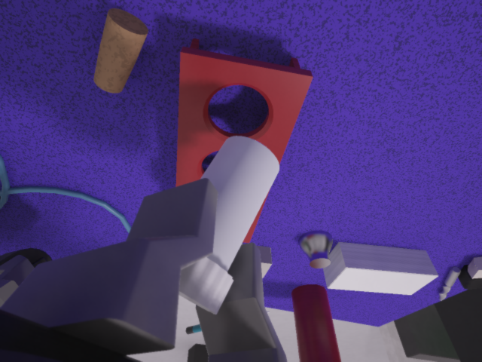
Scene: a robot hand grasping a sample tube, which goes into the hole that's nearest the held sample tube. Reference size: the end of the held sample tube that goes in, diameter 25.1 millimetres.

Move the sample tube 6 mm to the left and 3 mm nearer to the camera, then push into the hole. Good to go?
Not yet. Swing the sample tube's back end 27° to the right and 14° nearer to the camera, pivoting on its tip. Then make that move, and guide it straight in.

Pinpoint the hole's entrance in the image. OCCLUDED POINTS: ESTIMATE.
[238, 116]

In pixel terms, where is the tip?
[252, 156]

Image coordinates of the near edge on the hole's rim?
[237, 87]

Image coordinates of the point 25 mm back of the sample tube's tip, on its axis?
[223, 205]

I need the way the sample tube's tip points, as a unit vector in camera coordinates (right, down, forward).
[0.45, -0.78, 0.44]

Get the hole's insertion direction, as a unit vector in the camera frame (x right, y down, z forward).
[0.00, -0.72, 0.70]

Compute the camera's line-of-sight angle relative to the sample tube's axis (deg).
59

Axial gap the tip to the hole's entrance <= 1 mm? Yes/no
No

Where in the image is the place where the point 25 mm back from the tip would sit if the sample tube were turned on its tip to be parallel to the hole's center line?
[253, 203]
